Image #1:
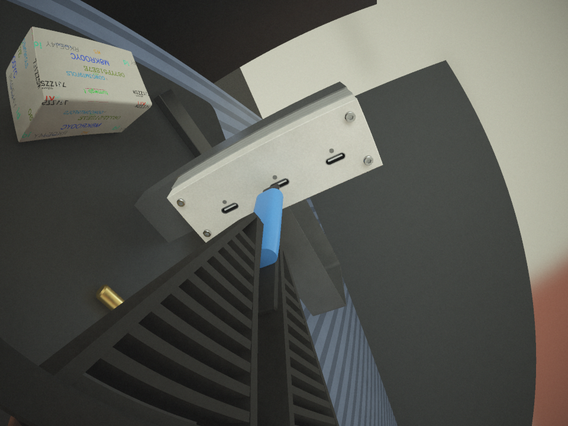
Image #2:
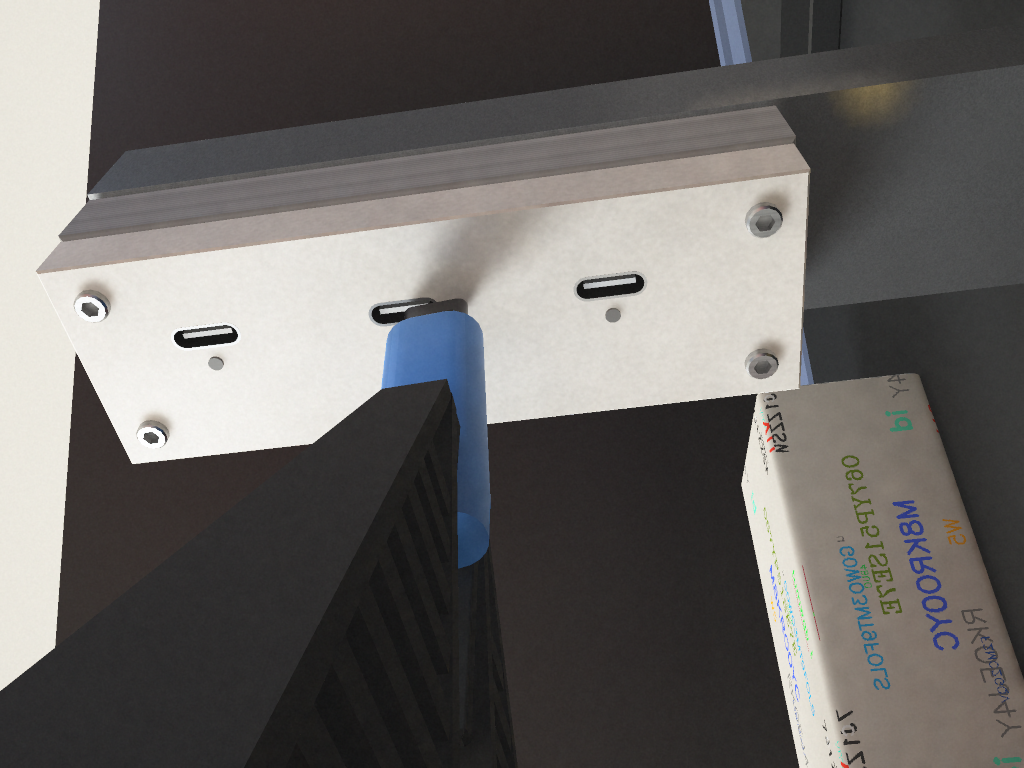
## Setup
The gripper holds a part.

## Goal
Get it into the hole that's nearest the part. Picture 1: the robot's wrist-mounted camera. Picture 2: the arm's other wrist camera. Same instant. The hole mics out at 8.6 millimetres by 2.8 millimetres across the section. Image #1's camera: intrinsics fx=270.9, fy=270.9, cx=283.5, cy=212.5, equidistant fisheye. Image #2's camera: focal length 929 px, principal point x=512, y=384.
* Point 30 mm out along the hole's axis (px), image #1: x=278, y=227
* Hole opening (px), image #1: x=279, y=184
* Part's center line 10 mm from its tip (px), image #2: x=434, y=352
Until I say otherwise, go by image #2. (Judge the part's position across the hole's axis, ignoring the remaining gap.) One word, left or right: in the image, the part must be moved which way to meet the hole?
left
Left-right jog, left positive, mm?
4.0 mm
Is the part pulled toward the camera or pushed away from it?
pulled
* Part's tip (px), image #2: x=436, y=309
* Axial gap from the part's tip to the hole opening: 0.3 mm
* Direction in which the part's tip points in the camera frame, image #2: [-0.05, -0.58, 0.81]
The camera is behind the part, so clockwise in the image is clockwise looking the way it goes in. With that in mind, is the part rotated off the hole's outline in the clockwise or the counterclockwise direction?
It's rotated off in the counterclockwise direction.
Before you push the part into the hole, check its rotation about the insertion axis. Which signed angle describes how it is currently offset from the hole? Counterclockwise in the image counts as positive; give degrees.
+2°
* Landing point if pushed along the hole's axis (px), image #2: x=436, y=308
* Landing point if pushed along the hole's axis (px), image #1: x=271, y=188
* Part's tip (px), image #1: x=271, y=188
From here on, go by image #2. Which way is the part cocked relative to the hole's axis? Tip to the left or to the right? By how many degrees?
3° left
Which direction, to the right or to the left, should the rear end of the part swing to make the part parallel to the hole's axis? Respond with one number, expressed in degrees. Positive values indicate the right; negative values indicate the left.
-3
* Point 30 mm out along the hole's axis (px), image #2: x=377, y=463
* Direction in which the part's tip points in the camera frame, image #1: [0.04, -0.60, 0.80]
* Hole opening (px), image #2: x=404, y=311
